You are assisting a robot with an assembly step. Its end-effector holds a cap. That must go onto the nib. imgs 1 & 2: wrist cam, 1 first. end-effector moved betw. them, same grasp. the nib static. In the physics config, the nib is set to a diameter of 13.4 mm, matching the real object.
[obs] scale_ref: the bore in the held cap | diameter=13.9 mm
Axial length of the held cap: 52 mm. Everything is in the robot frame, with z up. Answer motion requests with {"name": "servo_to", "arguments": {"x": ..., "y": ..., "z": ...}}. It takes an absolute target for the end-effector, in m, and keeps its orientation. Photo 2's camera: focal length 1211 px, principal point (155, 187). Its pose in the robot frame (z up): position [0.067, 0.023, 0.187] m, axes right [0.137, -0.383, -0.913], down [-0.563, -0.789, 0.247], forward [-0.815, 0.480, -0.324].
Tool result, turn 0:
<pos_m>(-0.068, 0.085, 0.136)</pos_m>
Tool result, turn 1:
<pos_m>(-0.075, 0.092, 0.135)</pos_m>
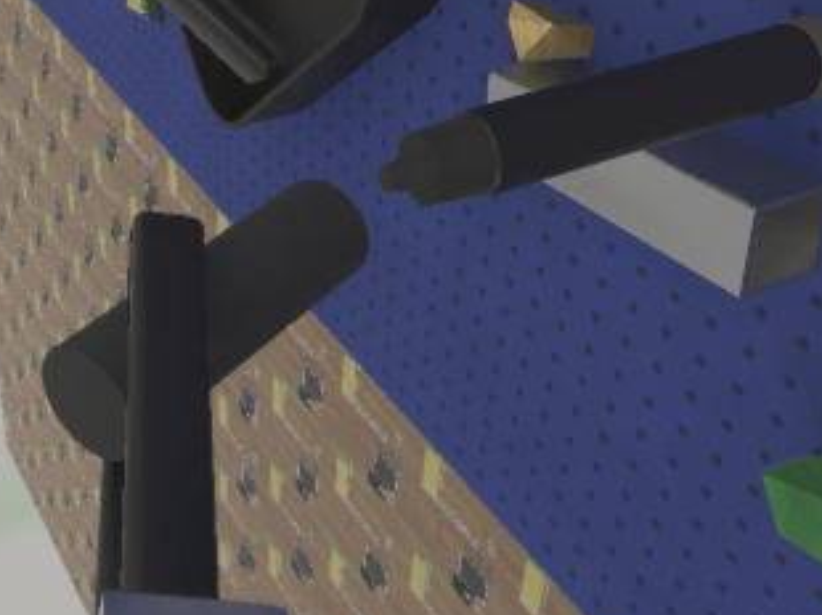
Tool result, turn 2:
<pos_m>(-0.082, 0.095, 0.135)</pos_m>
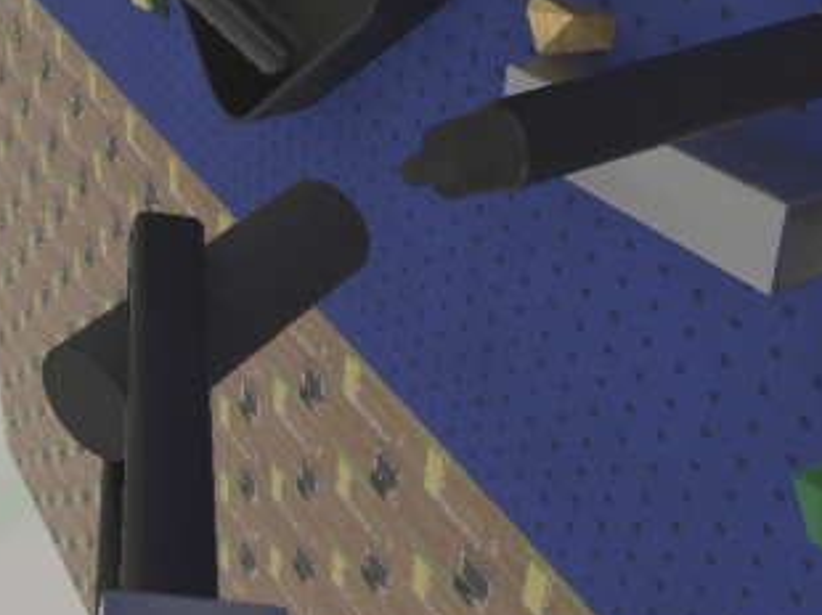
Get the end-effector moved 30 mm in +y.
{"name": "servo_to", "arguments": {"x": -0.082, "y": 0.125, "z": 0.135}}
